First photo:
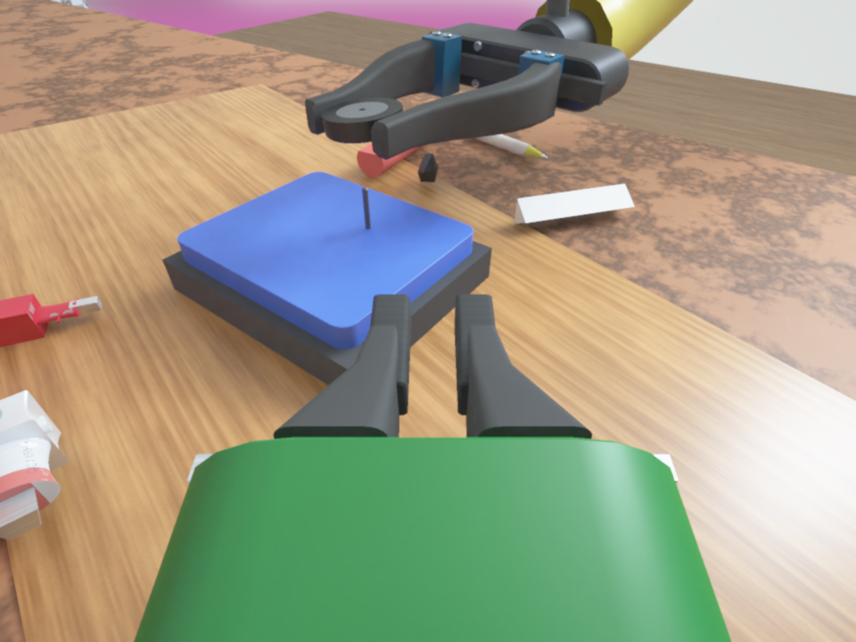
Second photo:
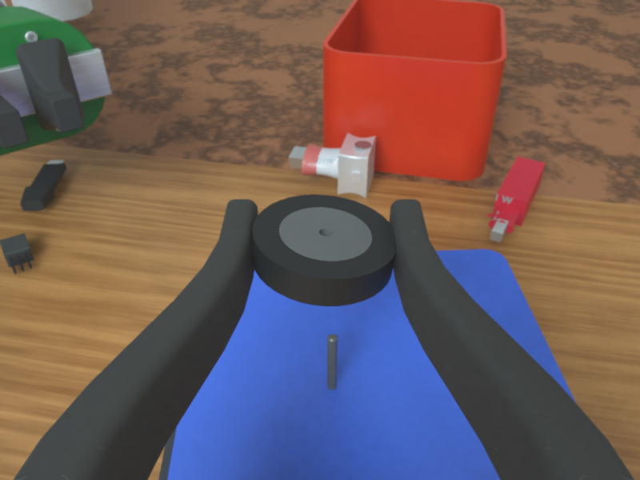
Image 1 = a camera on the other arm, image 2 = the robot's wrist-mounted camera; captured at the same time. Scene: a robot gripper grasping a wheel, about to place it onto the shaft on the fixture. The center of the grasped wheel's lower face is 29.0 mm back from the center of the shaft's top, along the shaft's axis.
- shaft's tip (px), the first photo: (364, 187)
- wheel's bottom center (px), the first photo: (365, 130)
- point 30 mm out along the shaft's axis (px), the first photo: (359, 126)
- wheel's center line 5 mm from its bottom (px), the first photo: (363, 118)
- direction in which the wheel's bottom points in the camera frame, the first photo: [0.08, 0.77, 0.63]
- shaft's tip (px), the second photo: (332, 336)
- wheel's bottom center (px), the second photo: (322, 260)
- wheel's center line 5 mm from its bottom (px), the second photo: (324, 245)
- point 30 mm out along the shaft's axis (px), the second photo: (333, 256)
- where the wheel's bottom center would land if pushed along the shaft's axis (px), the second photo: (322, 338)
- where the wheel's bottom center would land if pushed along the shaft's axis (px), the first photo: (370, 189)

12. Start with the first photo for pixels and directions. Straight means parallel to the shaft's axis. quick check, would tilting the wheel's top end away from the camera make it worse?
yes

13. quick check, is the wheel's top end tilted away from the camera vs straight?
yes

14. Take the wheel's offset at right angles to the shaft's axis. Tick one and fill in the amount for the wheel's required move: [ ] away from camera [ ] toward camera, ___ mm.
Away from camera, 1.6 mm

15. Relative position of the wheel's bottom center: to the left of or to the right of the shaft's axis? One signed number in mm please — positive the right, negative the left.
2.5

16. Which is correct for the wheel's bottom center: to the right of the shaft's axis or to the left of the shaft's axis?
right

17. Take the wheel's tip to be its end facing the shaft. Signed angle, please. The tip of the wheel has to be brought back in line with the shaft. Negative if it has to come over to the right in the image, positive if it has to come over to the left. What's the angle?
5°

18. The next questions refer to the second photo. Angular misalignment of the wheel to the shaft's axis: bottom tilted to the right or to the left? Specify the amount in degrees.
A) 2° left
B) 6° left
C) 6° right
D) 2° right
B

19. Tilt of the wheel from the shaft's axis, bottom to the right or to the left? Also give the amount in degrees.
left, 6°
